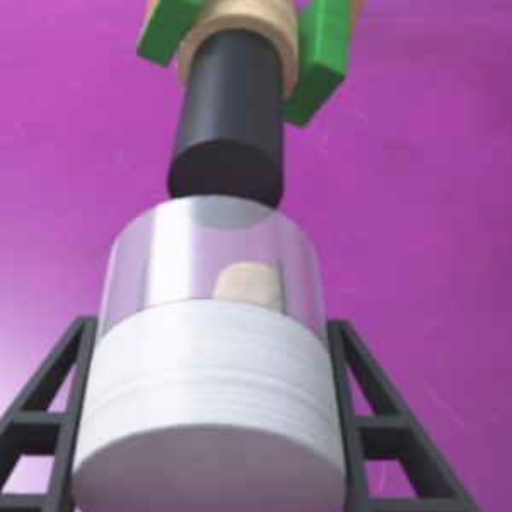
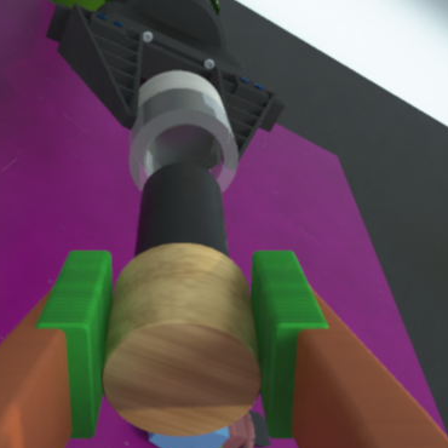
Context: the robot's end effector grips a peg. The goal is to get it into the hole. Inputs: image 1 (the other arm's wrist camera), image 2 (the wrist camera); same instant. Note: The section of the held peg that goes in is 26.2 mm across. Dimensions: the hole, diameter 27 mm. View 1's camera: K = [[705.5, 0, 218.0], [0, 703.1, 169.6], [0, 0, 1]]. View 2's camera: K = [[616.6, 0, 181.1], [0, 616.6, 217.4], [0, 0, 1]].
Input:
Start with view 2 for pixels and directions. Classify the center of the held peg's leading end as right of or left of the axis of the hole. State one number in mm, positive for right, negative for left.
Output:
-2.7
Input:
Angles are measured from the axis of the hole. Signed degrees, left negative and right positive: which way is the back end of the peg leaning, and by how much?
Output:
-4°
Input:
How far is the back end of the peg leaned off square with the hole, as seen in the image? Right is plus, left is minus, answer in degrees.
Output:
-4°
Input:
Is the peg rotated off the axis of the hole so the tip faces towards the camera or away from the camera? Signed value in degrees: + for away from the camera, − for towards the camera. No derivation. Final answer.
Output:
1
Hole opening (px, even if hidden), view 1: x=213, y=273
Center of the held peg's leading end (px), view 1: x=225, y=186
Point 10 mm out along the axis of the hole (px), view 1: x=214, y=236
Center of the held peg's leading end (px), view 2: x=181, y=199
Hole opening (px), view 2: x=183, y=161
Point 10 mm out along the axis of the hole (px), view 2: x=185, y=173
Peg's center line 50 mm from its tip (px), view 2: x=181, y=294
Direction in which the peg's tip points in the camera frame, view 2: [0.00, -0.51, 0.86]
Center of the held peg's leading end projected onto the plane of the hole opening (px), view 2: x=176, y=162
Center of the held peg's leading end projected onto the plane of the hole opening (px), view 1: x=224, y=278
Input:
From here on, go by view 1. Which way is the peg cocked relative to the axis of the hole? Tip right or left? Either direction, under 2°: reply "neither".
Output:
Left
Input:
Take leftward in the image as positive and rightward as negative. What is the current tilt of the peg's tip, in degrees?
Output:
4°
